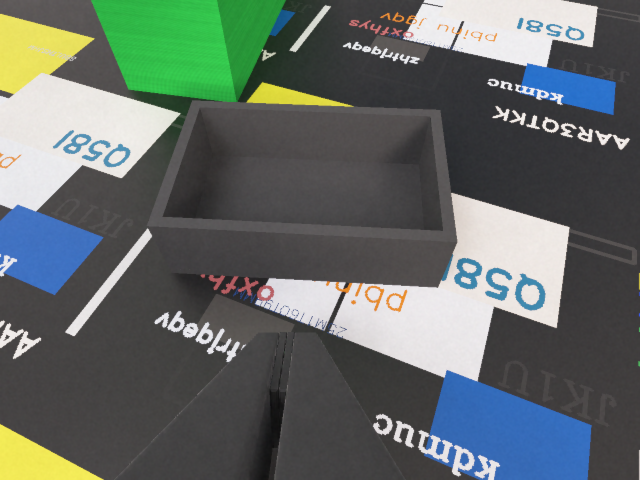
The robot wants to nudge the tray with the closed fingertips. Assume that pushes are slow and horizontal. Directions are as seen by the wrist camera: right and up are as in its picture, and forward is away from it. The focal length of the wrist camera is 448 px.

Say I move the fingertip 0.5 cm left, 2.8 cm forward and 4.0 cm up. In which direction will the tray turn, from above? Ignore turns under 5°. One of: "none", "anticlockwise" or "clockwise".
clockwise

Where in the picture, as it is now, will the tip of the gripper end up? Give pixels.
(278, 218)

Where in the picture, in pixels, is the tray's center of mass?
(309, 196)

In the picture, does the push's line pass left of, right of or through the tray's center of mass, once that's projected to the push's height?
Left of it
